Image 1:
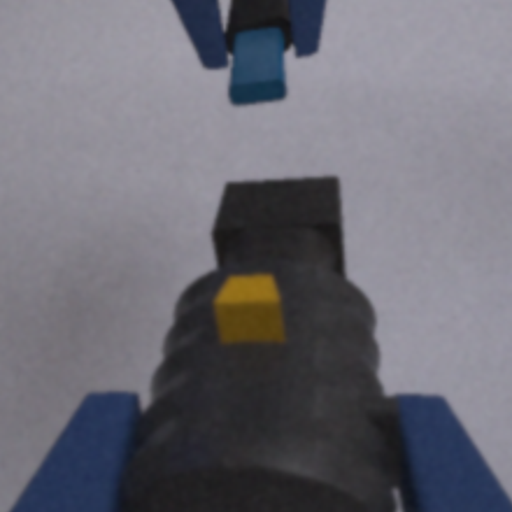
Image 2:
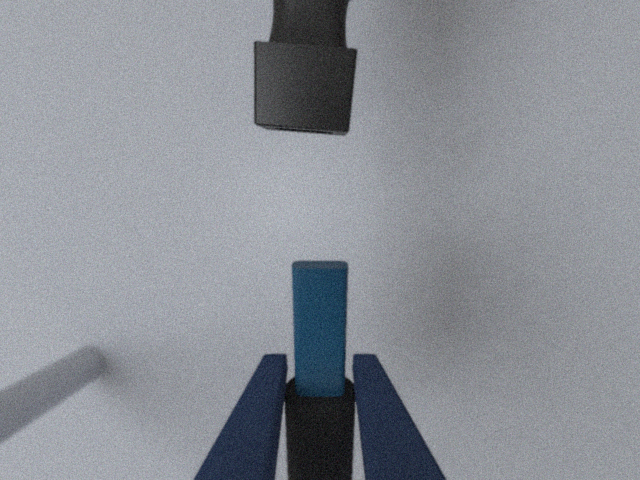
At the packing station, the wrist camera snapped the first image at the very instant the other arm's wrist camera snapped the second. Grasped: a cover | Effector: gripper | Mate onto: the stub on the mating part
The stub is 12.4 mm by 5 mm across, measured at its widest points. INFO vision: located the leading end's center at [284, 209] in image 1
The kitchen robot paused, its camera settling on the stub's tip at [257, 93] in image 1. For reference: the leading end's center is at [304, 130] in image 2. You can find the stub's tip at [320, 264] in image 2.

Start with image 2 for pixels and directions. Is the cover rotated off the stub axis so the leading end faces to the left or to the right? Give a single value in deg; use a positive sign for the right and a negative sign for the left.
-4
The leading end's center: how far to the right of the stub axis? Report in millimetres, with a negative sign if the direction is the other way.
-3
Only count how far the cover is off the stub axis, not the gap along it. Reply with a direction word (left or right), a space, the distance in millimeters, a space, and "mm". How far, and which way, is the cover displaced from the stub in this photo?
left 3 mm
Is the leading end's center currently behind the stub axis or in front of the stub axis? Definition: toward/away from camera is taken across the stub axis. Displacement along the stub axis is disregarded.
behind
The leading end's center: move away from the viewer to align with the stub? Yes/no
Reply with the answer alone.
no
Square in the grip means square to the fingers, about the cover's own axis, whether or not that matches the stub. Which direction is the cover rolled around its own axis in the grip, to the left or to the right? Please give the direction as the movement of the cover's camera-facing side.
right
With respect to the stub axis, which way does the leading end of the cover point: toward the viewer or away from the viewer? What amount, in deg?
away, 4°
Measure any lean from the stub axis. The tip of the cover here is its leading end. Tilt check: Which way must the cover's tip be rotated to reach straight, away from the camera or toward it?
The tip must be rotated 4° toward the camera.
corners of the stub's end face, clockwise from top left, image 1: [226, 86], [285, 78], [288, 99], [230, 107]
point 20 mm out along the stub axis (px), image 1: [256, 139]
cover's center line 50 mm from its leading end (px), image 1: [257, 473]
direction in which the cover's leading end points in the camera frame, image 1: [0.10, -0.44, 0.89]
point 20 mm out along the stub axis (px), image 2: [320, 170]
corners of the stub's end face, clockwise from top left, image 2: [292, 260], [347, 260], [349, 268], [290, 268]
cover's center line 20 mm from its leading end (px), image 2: [309, 25]
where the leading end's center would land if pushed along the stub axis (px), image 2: [305, 251]
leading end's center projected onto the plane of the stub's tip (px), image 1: [281, 131]
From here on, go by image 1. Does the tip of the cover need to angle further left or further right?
Further left
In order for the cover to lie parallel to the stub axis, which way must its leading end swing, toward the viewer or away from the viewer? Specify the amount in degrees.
toward, 3°
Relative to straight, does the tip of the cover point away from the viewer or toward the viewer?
away
